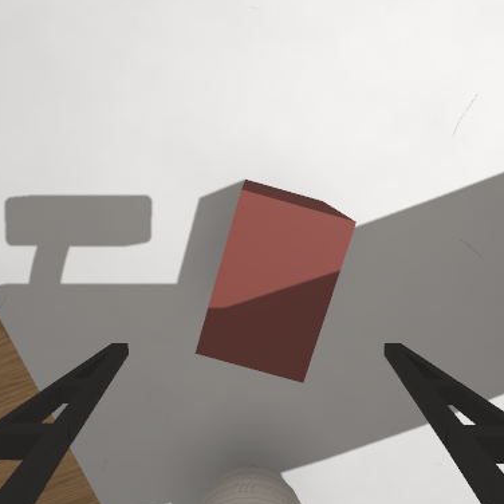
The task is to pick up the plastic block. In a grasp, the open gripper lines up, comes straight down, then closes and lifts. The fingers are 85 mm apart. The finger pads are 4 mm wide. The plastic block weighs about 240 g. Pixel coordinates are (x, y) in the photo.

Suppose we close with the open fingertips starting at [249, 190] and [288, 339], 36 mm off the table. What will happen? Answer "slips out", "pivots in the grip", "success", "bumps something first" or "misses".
bumps something first
